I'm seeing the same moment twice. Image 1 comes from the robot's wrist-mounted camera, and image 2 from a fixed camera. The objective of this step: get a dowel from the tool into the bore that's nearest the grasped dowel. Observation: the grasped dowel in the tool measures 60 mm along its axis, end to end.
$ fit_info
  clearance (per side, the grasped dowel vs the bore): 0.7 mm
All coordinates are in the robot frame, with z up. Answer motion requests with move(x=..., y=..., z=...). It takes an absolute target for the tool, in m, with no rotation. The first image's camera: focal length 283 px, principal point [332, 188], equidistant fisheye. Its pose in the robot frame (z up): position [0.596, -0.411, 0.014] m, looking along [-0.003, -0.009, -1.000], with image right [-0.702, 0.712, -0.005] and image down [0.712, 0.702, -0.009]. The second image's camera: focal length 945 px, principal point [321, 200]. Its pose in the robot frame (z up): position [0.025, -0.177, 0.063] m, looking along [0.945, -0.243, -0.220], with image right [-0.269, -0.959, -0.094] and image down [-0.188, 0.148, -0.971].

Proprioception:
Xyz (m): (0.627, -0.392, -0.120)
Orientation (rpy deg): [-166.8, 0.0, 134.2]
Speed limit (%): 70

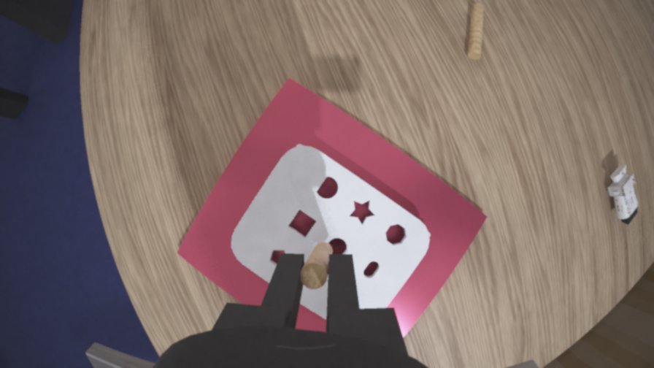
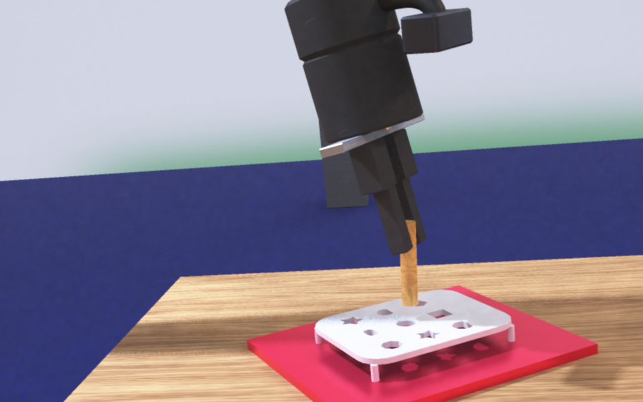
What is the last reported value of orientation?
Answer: [-166.8, 0.0, 134.2]
